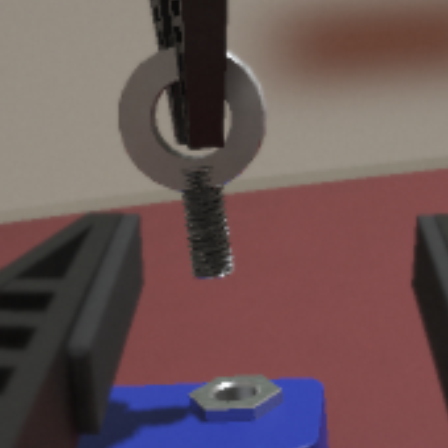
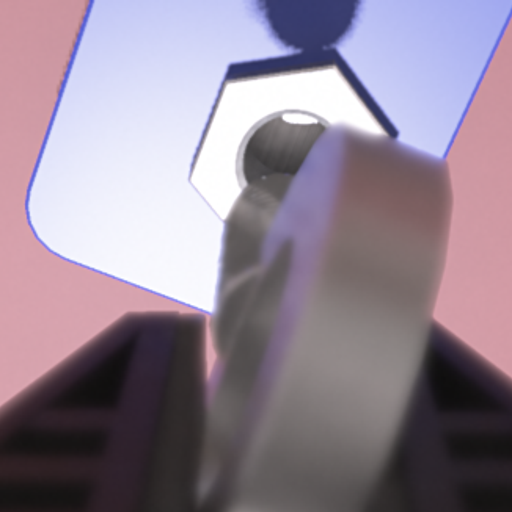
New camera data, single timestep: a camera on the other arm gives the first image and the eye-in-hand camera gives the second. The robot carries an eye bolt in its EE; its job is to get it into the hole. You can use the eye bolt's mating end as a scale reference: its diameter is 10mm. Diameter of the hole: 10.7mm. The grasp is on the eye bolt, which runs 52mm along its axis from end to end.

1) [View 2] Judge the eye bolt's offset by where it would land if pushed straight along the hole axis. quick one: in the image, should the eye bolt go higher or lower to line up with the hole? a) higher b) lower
b

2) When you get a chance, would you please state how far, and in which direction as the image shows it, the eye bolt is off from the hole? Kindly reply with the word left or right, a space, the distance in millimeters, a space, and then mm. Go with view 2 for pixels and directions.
left 1 mm

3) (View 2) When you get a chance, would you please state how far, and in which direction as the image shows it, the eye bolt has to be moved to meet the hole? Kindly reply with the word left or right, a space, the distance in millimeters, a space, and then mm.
right 1 mm
